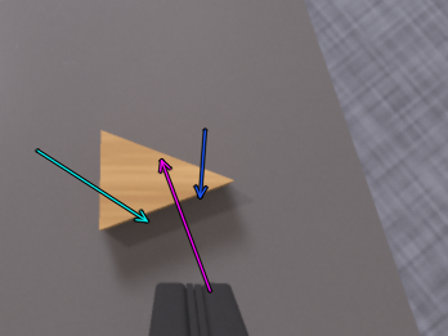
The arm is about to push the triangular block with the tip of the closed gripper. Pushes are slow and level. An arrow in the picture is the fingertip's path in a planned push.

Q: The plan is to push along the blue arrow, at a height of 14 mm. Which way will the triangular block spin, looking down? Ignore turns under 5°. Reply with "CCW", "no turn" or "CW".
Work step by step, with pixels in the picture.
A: The push goes from [205, 129] to [200, 197].
In the picture, it goes mostly down.
The center of mass is at [145, 182].
The push's line passes right of the center of mass.
Pushing down, right of the center of mass, turns it clockwise.
Answer: CW
